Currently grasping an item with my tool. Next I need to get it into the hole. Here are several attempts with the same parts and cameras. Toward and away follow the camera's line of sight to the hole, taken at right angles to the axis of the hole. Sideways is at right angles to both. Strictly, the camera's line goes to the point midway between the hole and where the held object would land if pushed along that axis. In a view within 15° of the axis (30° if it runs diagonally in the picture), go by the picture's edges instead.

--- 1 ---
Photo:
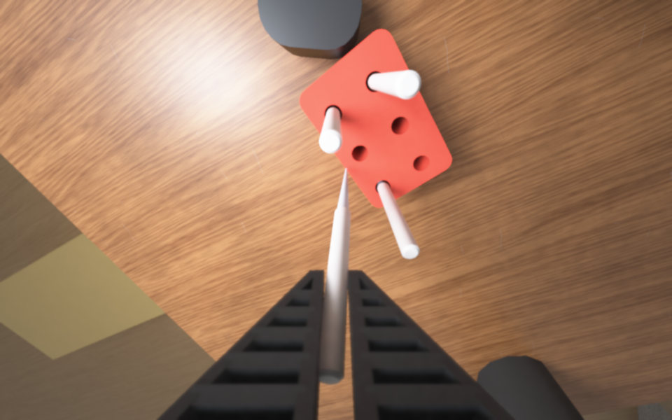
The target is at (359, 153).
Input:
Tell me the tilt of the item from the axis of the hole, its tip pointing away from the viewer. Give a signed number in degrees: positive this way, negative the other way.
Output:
-6

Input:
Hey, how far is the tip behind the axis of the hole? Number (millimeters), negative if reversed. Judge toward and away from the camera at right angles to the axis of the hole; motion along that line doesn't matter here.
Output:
6

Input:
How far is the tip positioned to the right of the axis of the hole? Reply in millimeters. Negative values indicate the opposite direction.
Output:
-9

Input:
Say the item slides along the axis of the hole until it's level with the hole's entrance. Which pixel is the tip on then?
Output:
(346, 167)

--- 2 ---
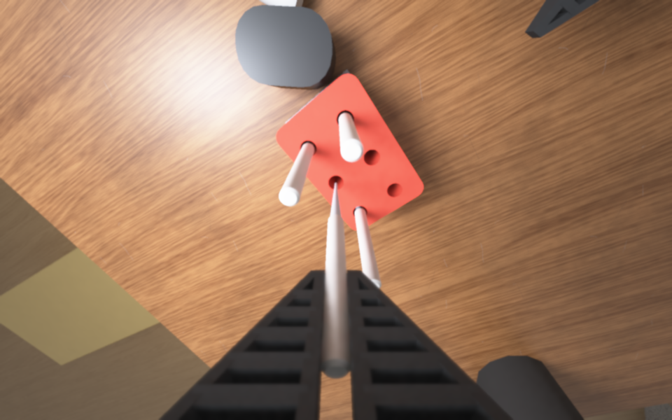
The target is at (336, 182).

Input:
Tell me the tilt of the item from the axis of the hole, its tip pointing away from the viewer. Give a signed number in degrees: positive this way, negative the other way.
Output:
0

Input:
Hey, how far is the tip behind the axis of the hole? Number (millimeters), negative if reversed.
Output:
0

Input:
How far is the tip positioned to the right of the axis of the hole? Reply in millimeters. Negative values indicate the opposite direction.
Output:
0

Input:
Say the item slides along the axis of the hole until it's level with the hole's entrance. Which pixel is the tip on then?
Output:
(336, 182)

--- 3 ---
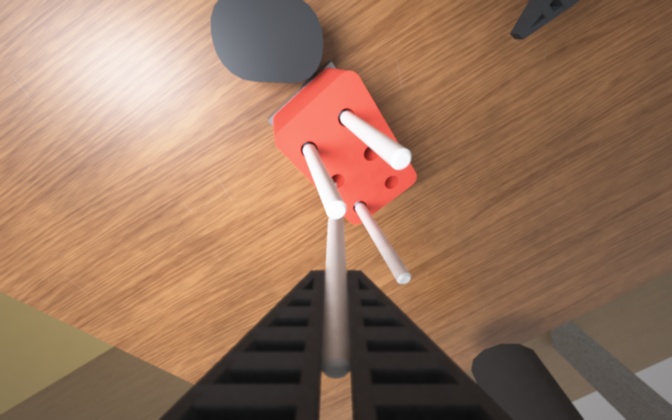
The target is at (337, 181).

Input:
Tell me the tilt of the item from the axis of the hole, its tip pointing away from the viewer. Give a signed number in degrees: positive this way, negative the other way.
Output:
10

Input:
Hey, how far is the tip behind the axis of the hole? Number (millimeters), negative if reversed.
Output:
1

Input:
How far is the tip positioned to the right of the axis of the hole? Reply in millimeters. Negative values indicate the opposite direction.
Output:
-1

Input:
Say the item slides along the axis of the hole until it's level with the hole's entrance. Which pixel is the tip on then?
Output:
(335, 183)

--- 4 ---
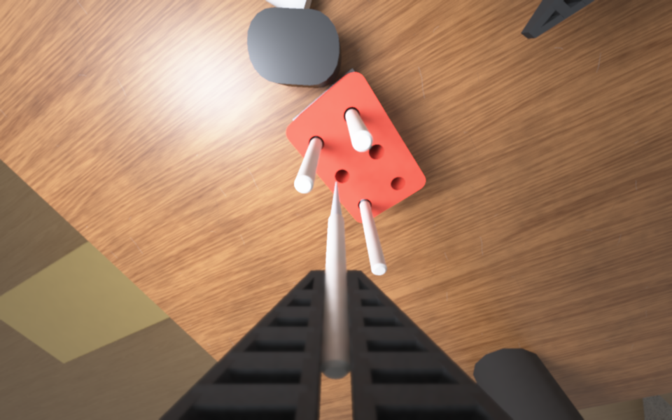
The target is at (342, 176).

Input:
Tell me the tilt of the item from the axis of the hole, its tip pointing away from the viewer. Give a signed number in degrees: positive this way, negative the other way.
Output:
-1

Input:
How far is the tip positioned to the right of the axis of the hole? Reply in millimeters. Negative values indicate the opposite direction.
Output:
-4

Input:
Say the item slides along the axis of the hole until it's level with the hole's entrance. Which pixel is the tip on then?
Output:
(336, 176)
